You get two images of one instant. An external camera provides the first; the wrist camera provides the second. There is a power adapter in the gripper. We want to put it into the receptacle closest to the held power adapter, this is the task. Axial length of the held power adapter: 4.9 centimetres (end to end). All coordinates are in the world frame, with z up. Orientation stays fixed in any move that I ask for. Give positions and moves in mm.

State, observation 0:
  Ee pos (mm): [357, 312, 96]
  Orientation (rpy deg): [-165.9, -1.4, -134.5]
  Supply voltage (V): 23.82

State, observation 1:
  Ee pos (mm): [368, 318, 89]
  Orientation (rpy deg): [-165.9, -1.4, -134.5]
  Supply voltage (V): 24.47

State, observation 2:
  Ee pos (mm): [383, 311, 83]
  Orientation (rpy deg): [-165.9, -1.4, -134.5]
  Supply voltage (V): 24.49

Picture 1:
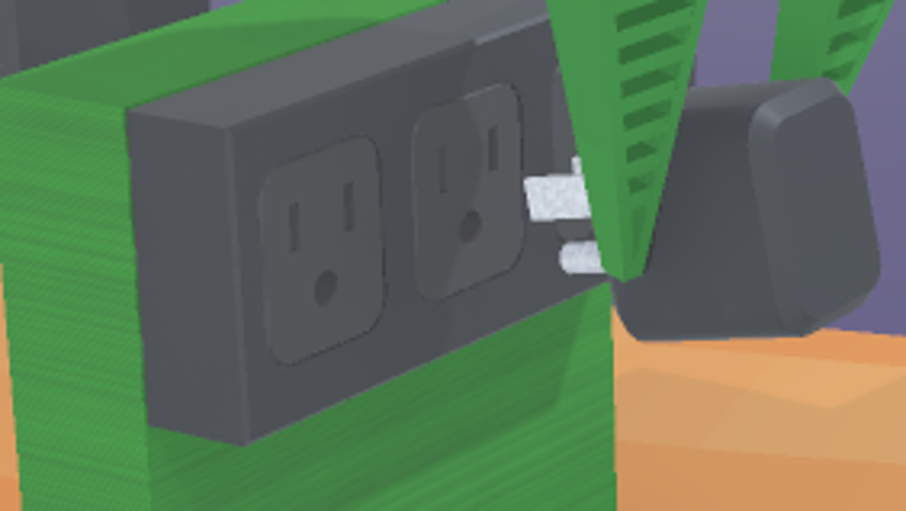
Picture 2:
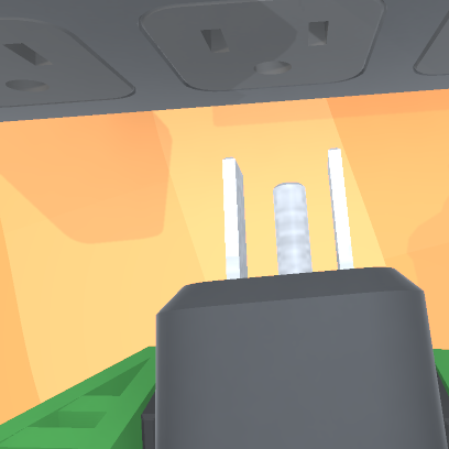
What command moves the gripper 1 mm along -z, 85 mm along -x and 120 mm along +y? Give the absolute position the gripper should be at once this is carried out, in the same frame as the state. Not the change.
[298, 431, 82]
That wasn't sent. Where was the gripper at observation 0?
[357, 312, 96]
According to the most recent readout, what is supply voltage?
24.49 V
